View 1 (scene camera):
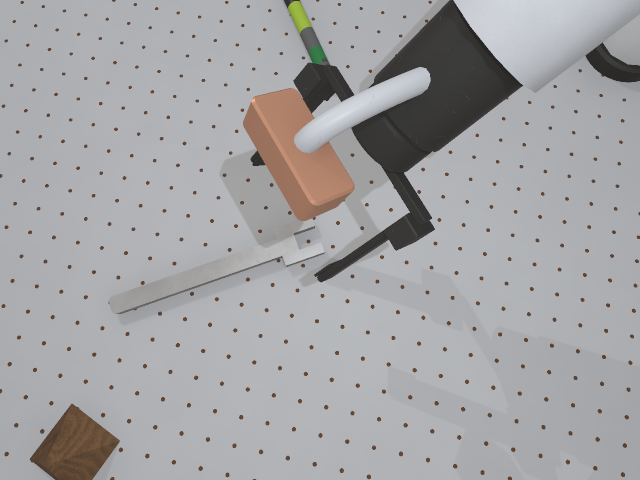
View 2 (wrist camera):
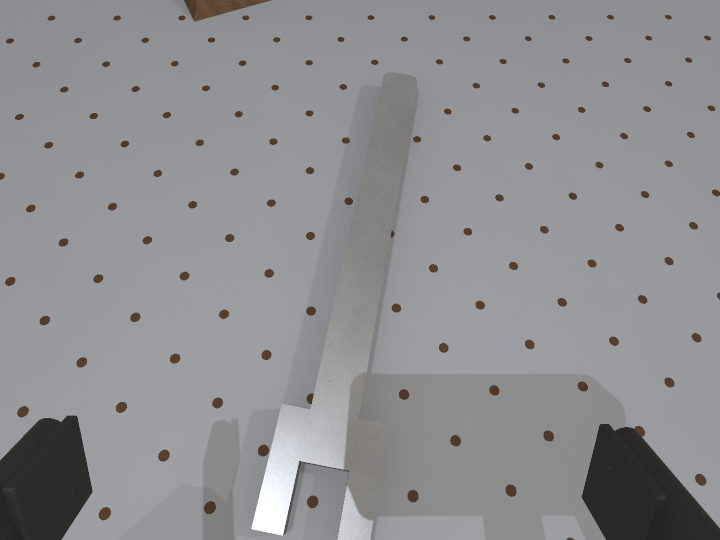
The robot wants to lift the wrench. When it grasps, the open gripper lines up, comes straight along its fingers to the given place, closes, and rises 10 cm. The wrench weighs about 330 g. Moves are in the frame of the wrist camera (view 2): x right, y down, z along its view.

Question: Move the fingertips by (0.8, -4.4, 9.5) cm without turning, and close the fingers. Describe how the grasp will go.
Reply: It's held firmly, and lifts cleanly.

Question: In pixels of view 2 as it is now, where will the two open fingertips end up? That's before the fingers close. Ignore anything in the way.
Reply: (241, 253) and (496, 260)

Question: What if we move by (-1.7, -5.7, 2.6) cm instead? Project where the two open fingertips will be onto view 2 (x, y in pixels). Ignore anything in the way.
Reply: (78, 192) and (476, 204)
